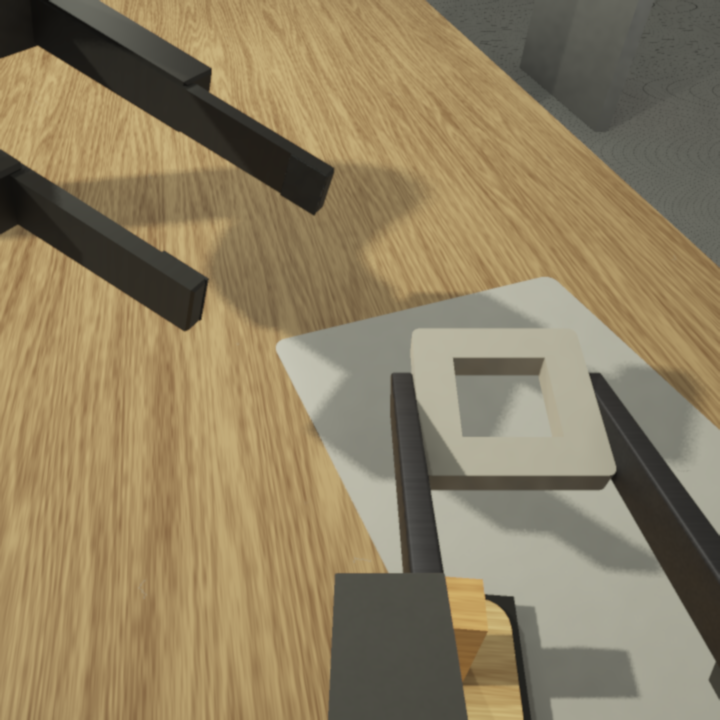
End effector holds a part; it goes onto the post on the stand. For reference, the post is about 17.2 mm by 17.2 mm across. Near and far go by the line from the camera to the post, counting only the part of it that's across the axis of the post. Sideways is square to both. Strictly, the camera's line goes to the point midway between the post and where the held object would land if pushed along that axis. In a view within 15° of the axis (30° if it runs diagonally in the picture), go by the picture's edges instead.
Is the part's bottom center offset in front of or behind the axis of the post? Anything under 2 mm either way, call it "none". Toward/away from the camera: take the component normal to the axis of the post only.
Behind
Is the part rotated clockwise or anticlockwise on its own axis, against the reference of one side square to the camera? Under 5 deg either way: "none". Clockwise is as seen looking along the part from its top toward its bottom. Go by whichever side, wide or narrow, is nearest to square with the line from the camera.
Anticlockwise
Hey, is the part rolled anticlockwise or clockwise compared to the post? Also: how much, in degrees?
3 deg anticlockwise
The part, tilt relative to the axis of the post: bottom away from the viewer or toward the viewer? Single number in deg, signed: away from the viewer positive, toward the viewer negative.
9
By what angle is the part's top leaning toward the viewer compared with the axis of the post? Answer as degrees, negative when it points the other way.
9
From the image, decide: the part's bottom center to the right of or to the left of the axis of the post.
Left
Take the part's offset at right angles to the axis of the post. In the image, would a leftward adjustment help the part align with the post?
No
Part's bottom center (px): (500, 412)
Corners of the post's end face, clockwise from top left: (431, 575), (482, 579), (488, 630), (434, 626)
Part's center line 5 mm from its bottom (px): (504, 400)
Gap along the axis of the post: 85.5 mm
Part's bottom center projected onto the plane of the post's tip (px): (442, 583)
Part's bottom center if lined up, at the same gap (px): (525, 434)
